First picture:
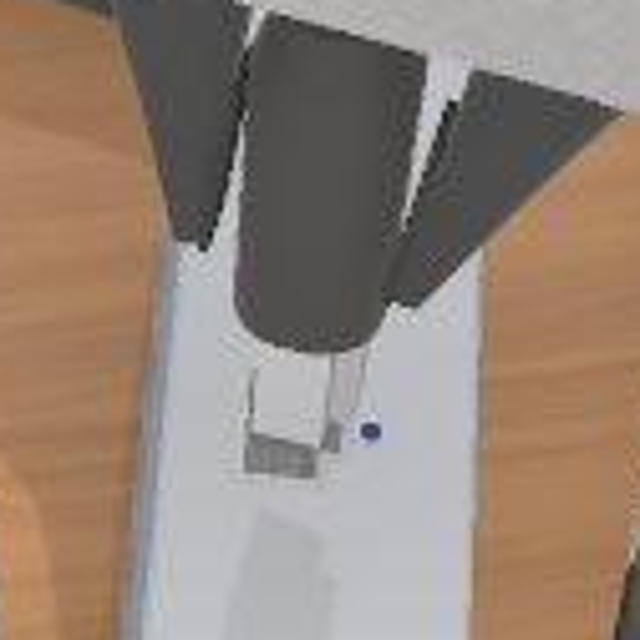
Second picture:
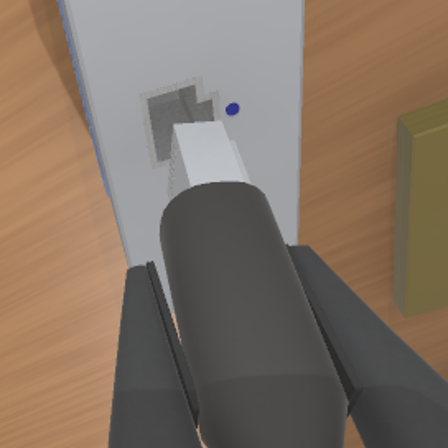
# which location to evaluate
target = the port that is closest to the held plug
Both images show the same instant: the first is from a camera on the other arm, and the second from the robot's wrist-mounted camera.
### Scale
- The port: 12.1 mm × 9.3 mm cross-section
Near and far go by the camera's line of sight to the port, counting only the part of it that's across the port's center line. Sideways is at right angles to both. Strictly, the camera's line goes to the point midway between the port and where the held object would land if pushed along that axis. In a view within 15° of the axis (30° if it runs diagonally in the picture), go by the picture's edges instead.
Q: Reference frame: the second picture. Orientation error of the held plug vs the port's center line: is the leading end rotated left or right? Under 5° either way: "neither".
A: neither
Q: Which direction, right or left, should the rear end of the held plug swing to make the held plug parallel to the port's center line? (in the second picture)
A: Right
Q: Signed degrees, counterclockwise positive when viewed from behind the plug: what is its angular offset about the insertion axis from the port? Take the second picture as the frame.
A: -12
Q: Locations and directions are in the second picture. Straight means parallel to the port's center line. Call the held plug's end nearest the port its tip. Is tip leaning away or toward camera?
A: away
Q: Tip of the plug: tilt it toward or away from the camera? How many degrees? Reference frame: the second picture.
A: Toward, 4°
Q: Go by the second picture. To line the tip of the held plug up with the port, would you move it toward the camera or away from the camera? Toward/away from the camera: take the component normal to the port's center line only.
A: Toward
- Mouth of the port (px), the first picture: (283, 423)
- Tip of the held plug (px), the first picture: (300, 392)
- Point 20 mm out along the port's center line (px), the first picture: (312, 310)
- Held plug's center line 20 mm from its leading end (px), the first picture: (315, 261)
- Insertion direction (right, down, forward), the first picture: [0.00, 0.45, 0.89]
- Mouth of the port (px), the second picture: (175, 125)
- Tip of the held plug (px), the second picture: (192, 156)
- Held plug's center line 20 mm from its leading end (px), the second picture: (219, 247)
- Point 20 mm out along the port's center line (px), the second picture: (210, 210)
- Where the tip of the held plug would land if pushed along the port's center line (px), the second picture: (180, 128)
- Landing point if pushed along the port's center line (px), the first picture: (290, 431)
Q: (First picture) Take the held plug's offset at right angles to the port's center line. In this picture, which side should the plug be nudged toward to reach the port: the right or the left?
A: It should be nudged toward the left.
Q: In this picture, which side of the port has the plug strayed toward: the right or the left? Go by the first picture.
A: It has strayed toward the right.
